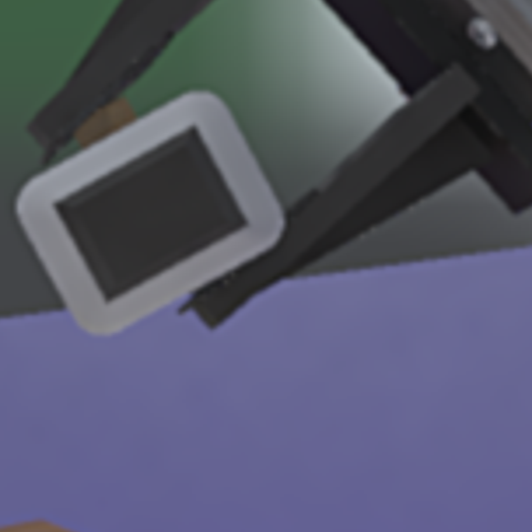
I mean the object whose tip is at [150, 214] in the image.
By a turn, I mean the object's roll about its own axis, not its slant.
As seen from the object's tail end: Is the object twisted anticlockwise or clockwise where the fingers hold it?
anticlockwise
